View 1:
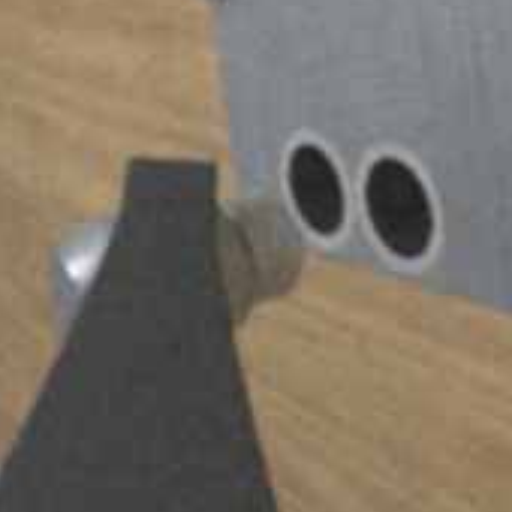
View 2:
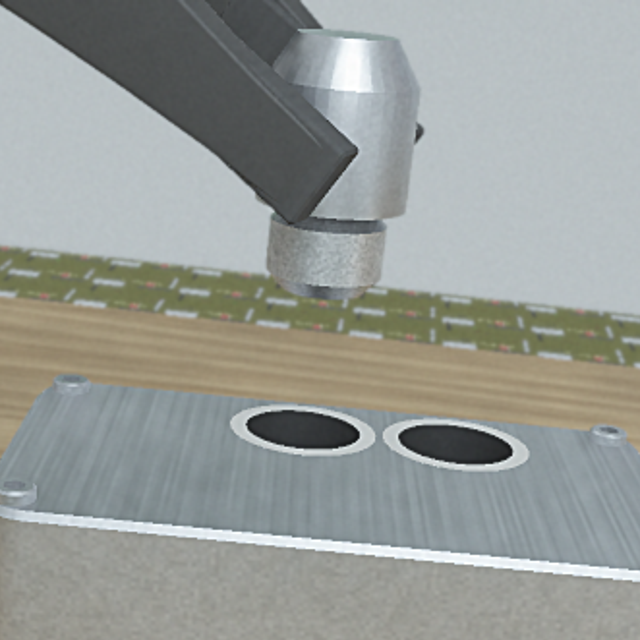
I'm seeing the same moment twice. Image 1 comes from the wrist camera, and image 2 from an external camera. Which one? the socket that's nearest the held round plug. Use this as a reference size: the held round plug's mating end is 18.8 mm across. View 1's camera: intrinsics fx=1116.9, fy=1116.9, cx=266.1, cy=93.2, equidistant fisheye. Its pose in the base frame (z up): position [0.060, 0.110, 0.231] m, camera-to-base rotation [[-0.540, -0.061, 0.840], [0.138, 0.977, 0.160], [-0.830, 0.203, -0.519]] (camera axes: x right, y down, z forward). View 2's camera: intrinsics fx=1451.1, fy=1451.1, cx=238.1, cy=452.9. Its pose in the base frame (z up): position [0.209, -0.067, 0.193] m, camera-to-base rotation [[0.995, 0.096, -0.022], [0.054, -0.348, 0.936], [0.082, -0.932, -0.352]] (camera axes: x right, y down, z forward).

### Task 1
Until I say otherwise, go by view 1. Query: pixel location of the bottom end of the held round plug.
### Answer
(282, 238)
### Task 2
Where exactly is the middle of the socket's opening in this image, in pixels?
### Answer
(397, 208)
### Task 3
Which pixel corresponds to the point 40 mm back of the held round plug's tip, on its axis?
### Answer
(66, 306)
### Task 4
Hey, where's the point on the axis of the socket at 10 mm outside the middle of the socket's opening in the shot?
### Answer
(354, 223)
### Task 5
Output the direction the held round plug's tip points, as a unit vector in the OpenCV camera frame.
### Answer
[0.83, -0.20, 0.52]
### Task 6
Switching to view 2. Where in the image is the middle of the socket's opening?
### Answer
(302, 429)
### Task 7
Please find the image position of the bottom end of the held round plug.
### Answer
(321, 289)
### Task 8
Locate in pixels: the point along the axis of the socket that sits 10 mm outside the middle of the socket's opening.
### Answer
(308, 373)
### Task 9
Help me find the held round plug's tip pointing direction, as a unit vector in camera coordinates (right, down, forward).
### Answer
[-0.08, 0.93, 0.35]
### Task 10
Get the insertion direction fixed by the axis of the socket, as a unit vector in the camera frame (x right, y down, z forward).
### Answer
[-0.08, 0.93, 0.35]
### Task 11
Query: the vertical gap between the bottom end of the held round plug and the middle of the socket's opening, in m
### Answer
0.025 m
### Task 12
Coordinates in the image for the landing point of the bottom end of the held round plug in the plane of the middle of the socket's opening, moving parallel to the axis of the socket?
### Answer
(306, 432)
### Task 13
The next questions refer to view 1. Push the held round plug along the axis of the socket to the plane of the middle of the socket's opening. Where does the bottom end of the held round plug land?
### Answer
(395, 200)
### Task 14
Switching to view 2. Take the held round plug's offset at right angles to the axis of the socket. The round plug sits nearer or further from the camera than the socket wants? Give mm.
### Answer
Nearer, 1 mm.
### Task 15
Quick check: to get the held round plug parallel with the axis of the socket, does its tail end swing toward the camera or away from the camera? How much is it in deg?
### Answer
0 degrees
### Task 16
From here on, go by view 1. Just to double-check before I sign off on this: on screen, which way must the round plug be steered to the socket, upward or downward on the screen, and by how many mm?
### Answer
Downward, 1 mm
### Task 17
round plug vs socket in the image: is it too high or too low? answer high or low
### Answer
high
